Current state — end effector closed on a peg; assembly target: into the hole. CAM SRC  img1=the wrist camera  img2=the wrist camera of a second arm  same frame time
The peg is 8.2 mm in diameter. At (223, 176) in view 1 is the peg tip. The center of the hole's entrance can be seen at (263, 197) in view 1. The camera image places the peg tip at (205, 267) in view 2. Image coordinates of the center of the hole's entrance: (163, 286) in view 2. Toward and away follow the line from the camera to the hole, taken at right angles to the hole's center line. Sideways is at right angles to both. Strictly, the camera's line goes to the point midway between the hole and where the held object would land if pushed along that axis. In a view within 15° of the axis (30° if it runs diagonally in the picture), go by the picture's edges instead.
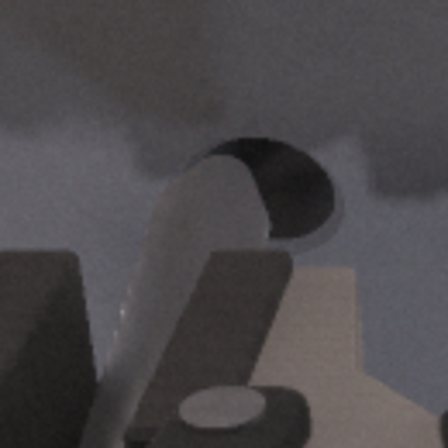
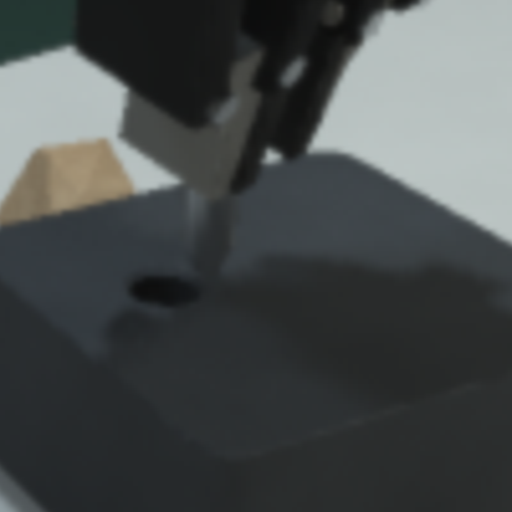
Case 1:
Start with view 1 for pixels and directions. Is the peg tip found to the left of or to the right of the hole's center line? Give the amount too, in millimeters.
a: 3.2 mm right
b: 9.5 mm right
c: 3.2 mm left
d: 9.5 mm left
c
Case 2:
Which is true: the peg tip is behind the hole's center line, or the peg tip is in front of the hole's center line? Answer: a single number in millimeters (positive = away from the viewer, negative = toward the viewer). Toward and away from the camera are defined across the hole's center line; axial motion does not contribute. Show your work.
View 1: tip at (223, 176), hole at (263, 197)
View 2: tip at (205, 267), hole at (163, 286)
Let g be the gap along the axis, d the offset away from view 1's camera, and s the offset to the right in view 1
s ≈ -3.2 mm
In view 1 it looks -0.6 mm out along the axis: 0.7 g + 0.71 d + 0.01 s = -0.6
In view 2 it looks 6.1 mm across the axis (right is positive): -0.56 d - 0.83 s = 6.1
Solving: g = 5.4 mm, d = -6.1 mm
Answer: -6.1
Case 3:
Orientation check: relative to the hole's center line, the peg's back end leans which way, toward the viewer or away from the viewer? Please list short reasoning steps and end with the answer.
If it were straight, the peg would be seen about 45° from end-on
It's seen about 41° from end-on
Its back end leans 45 - 41 = 4° toward the viewer, so its tip points away from the viewer
Answer: Toward
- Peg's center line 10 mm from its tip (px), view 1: (198, 266)
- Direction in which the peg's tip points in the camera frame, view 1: [0.00, -0.66, 0.75]
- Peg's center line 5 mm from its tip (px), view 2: (207, 238)
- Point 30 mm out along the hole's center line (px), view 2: (170, 105)
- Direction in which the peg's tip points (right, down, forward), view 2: [0.01, 0.92, 0.39]
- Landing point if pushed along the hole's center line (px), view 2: (204, 299)
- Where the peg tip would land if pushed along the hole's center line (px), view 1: (239, 129)
